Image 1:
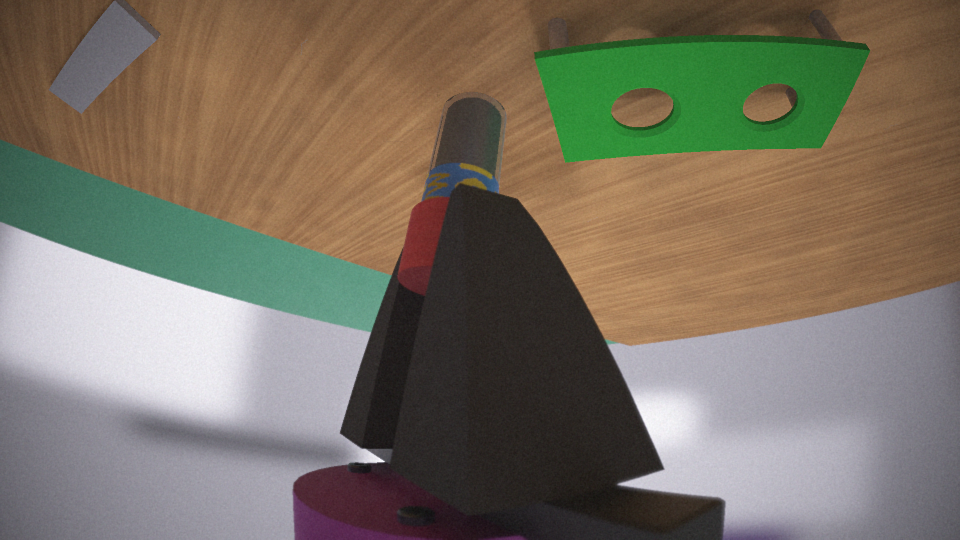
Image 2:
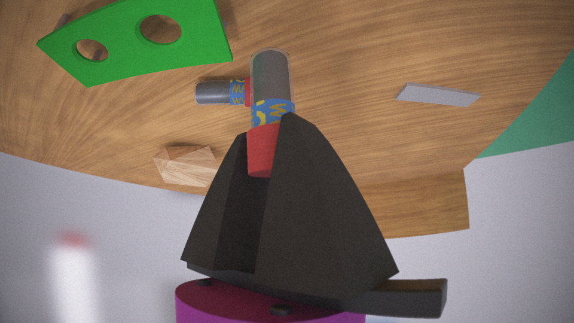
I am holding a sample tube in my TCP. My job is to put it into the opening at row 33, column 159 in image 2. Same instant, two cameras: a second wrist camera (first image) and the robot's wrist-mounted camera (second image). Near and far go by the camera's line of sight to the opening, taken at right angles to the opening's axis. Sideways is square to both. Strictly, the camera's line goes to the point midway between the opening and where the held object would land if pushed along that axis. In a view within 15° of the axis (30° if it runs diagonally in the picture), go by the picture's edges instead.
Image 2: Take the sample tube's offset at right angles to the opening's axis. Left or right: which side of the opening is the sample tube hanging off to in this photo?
right

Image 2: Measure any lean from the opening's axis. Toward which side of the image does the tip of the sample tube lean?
Left

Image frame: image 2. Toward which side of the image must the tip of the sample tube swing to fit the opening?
Right

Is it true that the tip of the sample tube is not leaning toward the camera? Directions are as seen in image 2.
No
